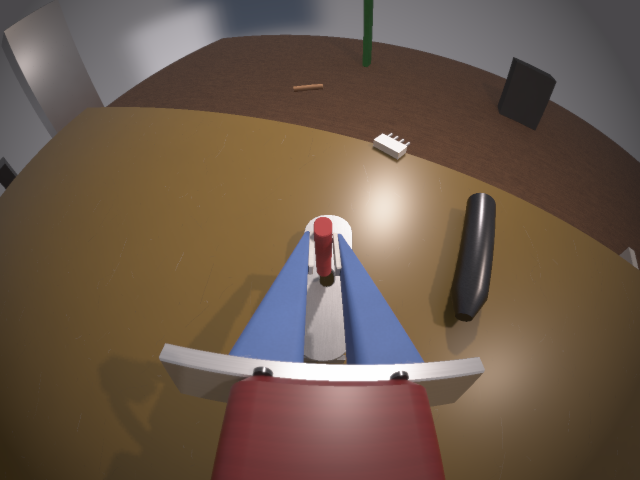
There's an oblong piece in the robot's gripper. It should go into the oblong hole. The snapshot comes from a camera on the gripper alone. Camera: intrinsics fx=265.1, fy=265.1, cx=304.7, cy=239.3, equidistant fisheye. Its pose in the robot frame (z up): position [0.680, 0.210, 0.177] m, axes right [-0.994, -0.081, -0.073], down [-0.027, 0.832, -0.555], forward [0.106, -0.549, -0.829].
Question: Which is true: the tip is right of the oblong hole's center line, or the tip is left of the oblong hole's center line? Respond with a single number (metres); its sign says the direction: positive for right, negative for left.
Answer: -0.0017

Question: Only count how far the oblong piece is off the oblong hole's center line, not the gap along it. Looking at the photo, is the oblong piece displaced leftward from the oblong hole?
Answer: Yes

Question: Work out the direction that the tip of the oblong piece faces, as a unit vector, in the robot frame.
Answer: [0.00, 0.01, -1.00]

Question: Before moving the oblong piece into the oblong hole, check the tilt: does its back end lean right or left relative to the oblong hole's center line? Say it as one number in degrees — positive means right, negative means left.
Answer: 0

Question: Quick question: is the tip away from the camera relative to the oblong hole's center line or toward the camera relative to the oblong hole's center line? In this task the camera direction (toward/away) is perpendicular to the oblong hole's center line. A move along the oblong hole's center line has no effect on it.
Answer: away

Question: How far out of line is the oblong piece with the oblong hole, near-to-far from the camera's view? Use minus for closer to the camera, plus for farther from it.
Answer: +2.6 mm

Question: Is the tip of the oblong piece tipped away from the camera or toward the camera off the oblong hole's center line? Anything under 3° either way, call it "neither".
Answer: neither
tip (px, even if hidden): (324, 267)
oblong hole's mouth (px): (326, 277)
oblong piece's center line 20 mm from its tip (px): (323, 251)
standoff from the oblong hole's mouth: 0.0081 m
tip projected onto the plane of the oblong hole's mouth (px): (324, 273)
